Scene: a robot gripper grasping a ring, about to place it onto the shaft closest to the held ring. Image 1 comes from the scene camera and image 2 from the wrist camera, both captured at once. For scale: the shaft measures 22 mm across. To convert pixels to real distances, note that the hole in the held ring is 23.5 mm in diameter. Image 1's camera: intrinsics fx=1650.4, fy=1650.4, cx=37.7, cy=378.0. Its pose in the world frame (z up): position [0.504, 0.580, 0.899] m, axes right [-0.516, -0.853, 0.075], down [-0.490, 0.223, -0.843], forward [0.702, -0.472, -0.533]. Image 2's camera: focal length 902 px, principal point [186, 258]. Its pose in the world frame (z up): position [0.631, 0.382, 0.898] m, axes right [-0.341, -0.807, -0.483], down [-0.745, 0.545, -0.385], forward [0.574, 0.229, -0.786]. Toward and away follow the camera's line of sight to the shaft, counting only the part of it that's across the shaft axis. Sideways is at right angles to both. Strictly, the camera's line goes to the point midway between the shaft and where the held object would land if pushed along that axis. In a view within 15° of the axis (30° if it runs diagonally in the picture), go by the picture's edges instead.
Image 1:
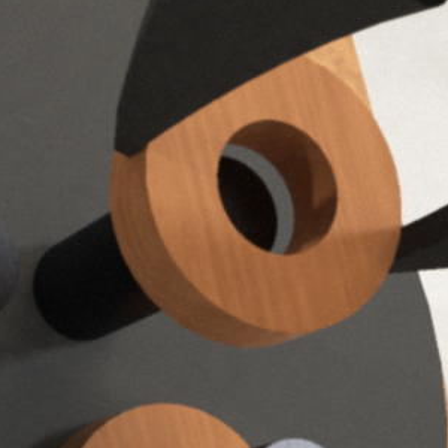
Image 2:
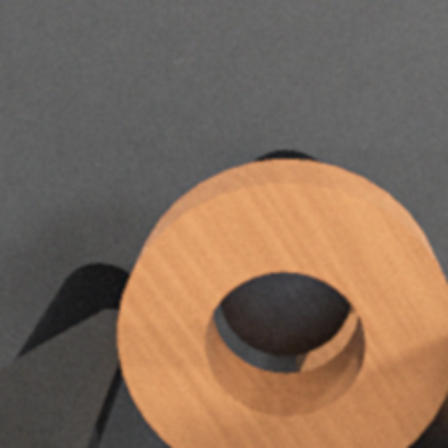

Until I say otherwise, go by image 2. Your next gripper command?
It's lined up and straight, so push it straight on.
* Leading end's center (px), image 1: [236, 209]
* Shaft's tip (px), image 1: [224, 214]
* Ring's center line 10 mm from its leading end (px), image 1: [265, 193]
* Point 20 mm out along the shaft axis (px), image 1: [283, 183]
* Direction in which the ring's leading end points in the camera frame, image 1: [-0.39, 0.17, 0.90]
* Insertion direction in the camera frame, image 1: [-0.39, 0.17, 0.90]
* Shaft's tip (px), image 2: [285, 296]
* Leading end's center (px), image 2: [284, 308]
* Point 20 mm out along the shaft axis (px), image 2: [285, 348]
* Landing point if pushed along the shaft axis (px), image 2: [284, 298]
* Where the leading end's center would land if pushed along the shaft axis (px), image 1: [223, 215]
